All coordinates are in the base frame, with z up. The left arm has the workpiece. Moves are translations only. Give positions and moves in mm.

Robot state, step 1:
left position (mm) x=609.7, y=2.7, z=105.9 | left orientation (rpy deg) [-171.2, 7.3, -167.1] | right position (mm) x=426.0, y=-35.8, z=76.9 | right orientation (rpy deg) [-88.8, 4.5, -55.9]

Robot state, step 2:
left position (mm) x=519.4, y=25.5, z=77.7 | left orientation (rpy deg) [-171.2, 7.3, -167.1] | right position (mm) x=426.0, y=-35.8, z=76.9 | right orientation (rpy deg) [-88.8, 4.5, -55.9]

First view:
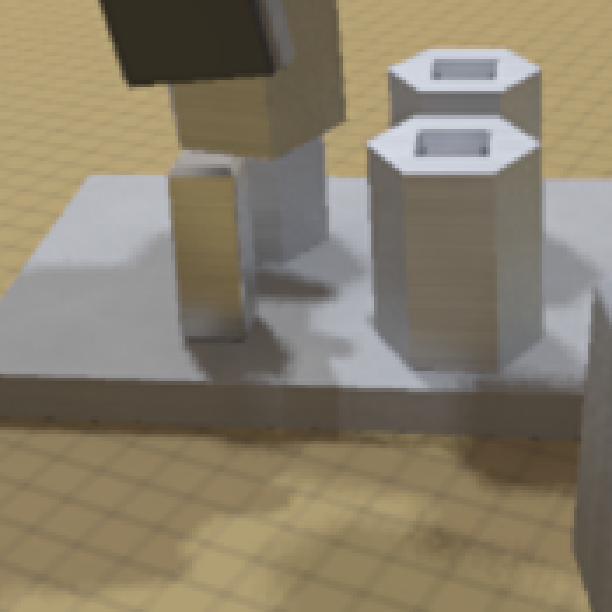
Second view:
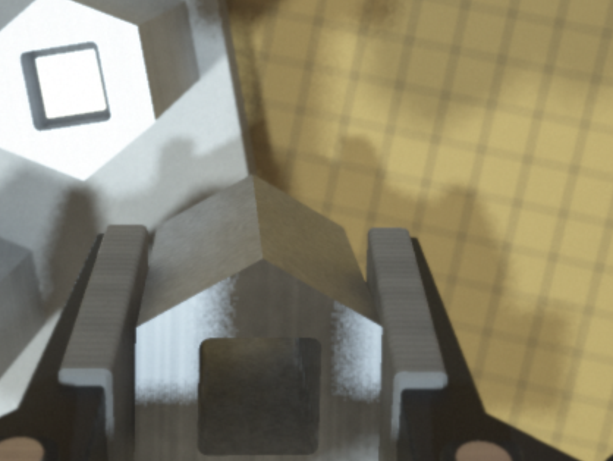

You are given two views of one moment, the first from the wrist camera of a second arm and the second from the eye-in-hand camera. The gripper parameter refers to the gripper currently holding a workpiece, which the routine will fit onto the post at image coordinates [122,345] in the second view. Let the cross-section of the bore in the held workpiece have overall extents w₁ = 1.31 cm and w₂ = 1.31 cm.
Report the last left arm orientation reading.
[-171.2, 7.3, -167.1]
